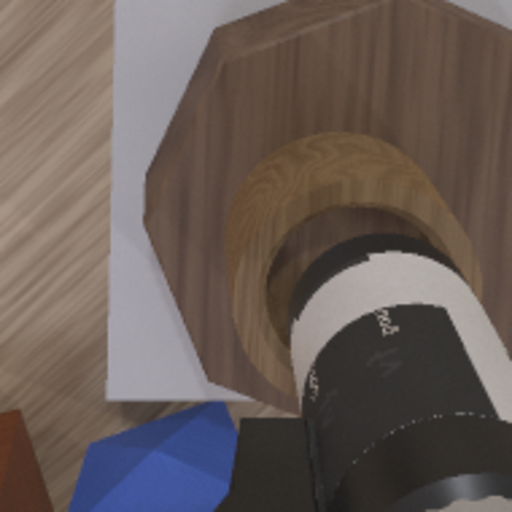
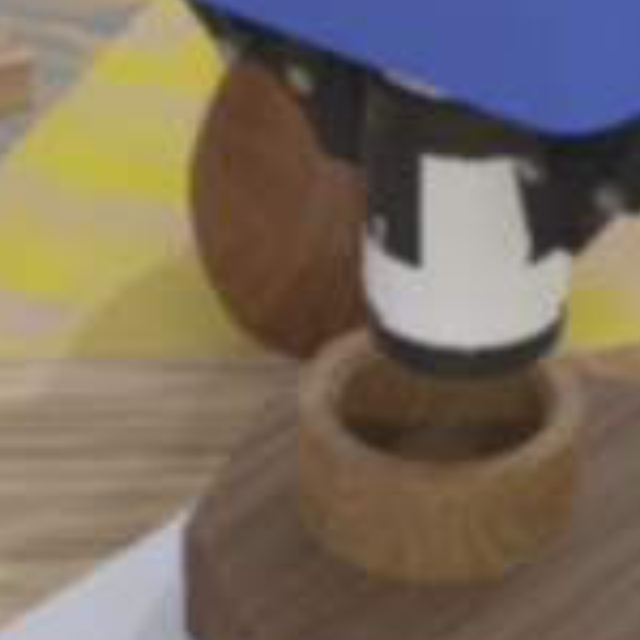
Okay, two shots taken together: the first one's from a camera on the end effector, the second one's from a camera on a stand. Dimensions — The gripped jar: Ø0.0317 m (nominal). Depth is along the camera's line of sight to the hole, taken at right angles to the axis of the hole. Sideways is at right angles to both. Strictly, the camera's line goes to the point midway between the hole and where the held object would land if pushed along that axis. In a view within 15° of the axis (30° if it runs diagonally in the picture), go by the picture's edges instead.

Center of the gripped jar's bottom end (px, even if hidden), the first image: (378, 313)
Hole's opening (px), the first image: (358, 298)
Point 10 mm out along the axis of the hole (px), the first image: (372, 335)
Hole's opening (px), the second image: (441, 395)
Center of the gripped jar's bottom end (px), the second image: (465, 333)
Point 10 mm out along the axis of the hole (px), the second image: (444, 344)
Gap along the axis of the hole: 10.3 mm
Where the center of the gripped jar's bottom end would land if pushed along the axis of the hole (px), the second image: (462, 386)
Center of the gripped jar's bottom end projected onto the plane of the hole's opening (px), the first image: (363, 276)
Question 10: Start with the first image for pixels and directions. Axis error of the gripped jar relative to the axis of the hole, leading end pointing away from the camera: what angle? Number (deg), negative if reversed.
+0.8
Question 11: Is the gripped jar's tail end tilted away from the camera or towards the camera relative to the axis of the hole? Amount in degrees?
Towards, 0.8 deg
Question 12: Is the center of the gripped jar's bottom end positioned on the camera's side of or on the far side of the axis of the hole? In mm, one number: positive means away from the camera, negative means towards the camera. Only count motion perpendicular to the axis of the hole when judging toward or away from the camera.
-3.7
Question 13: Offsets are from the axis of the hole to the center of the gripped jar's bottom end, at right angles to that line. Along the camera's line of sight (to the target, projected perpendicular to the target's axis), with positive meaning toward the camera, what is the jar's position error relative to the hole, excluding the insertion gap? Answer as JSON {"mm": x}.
{"mm": 3.7}
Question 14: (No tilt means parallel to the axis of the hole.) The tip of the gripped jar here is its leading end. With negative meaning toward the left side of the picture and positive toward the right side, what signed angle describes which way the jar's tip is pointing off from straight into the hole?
+1.7°
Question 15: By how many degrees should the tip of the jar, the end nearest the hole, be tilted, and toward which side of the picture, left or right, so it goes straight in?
1.7° to the left
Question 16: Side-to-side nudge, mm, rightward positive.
-2.4 mm
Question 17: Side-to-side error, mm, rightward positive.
2.4 mm
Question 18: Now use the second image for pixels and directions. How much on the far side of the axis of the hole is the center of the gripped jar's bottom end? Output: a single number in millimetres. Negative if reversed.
+2.9
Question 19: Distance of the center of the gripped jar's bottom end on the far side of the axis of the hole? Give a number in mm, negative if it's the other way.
+2.9
